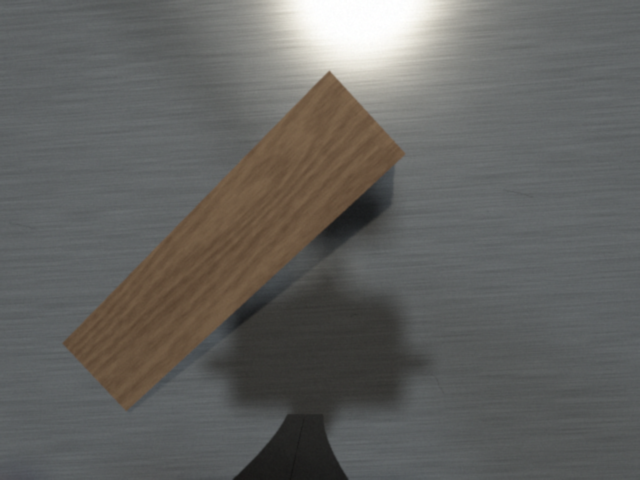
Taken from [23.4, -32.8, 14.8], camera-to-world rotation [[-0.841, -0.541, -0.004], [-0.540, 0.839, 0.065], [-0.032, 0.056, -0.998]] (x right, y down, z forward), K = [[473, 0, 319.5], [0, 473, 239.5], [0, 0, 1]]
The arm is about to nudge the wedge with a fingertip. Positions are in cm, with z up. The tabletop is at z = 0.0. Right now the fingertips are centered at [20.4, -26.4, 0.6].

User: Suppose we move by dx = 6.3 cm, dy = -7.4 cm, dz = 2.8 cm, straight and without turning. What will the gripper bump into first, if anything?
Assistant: Nothing
